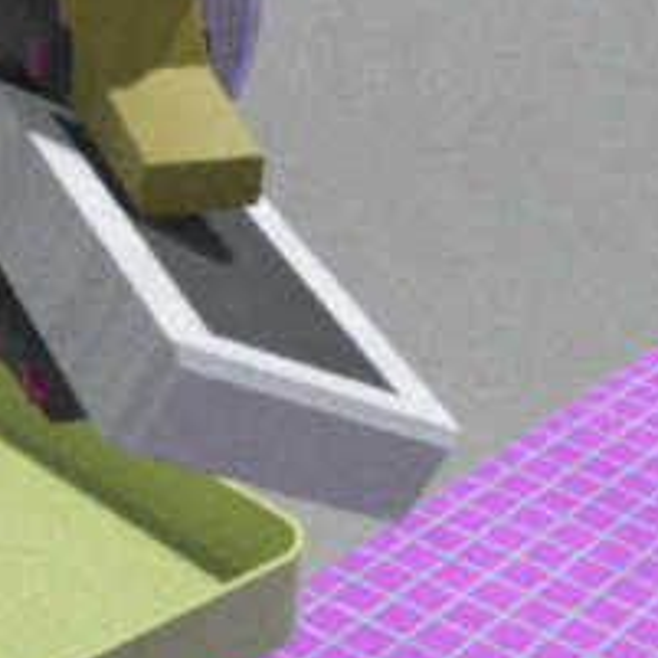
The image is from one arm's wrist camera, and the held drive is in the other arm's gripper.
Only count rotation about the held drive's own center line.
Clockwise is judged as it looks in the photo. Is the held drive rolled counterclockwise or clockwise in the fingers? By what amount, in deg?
27° clockwise

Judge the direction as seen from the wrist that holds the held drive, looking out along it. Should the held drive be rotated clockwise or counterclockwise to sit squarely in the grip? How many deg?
27° clockwise

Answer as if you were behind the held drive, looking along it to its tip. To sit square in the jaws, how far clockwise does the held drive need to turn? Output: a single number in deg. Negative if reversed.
27
